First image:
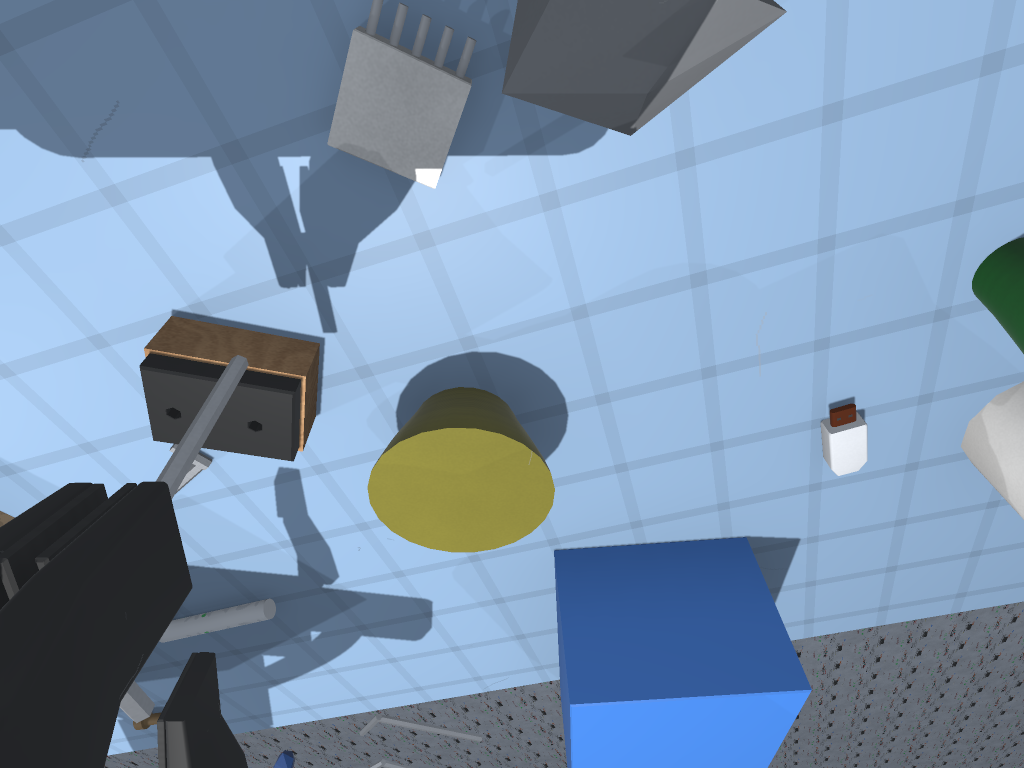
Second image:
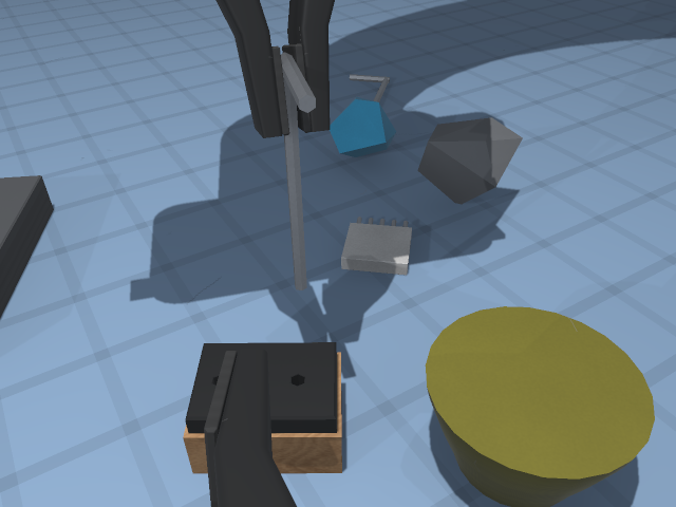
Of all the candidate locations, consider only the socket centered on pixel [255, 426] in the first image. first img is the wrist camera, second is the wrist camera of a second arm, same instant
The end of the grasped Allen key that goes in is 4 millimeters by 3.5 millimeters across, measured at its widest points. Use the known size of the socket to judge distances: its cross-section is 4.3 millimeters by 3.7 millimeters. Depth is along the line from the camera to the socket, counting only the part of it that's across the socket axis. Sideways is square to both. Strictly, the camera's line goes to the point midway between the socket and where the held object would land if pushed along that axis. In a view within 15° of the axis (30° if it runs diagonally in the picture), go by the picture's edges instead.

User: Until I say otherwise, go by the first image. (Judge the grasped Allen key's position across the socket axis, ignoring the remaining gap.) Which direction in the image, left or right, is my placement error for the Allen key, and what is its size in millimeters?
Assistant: Left, 10.6 mm
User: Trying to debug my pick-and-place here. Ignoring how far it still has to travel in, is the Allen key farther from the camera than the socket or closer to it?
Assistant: Closer
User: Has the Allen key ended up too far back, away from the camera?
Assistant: No
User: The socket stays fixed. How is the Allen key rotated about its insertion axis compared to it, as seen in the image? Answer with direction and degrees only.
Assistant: counterclockwise 14.0 degrees
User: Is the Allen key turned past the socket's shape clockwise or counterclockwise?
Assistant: counterclockwise
